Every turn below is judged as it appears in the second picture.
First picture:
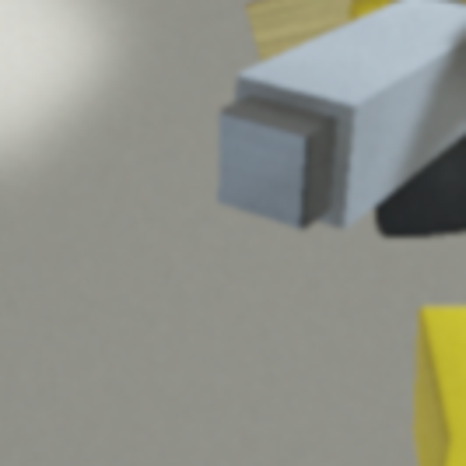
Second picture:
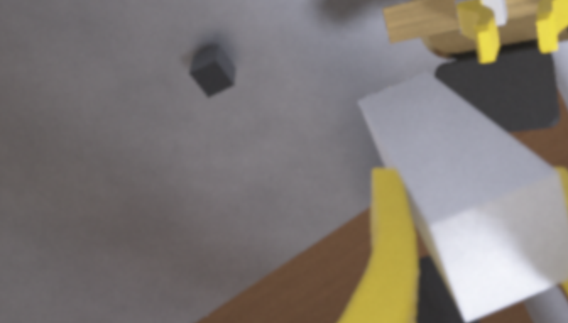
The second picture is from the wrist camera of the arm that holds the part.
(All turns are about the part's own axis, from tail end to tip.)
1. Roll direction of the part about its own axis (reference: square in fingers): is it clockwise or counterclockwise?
Counterclockwise
